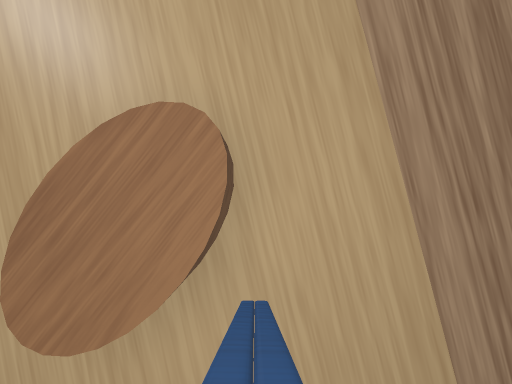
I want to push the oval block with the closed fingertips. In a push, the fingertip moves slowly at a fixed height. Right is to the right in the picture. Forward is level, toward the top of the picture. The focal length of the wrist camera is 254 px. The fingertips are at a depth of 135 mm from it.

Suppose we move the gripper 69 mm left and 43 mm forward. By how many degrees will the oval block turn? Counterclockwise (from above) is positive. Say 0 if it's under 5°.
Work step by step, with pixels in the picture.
The push goes from (254, 308) to (127, 225).
In the picture, it goes mostly left.
The center of mass is at (133, 223). Projected to the push's height, it's at (125, 224).
The push's line passes through the center of mass.
Pushing left, through the center of mass, slides it with almost no turn.
Answer: 0

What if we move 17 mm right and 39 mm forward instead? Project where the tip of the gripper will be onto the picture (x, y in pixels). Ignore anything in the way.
(286, 233)

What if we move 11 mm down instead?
(254, 299)
